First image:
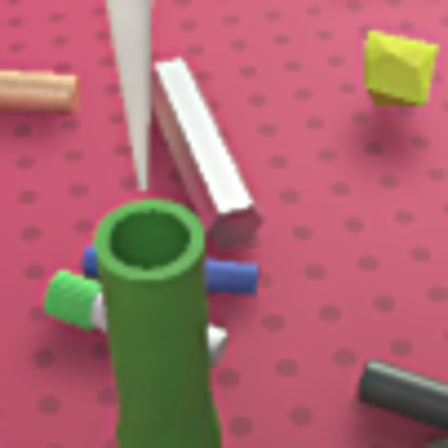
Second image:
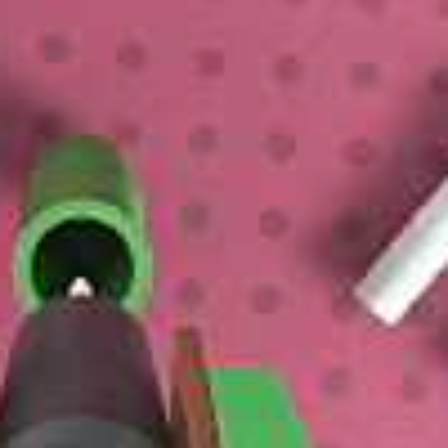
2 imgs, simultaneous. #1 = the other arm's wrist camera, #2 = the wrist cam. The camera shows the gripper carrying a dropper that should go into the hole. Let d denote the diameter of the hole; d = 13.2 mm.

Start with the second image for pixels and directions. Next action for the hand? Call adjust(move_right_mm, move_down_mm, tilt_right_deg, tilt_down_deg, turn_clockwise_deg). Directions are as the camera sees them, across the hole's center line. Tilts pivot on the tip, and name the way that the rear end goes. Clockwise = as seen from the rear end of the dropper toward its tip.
adjust(0.2, 0.1, 0, 0, 0)
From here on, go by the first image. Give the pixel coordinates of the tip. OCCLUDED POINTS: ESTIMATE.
[144, 187]
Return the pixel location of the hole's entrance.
[149, 238]
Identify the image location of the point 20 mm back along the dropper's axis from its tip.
[135, 84]
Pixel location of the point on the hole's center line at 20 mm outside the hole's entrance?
[140, 144]
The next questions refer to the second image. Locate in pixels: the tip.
[80, 284]
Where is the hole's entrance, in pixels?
[82, 269]
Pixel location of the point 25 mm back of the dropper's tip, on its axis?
[80, 326]
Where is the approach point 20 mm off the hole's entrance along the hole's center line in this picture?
[82, 297]
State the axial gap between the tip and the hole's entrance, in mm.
11
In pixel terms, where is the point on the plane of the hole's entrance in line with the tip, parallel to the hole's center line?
[80, 269]
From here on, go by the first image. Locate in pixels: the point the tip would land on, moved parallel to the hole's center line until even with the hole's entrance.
[149, 239]
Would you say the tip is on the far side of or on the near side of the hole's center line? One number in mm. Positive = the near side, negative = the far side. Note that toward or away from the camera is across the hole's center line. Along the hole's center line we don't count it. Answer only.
0
